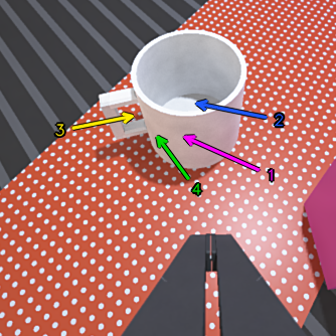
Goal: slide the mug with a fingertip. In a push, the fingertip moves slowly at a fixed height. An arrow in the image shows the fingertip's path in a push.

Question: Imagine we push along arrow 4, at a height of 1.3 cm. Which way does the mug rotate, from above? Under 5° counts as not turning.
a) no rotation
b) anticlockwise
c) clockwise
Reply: c
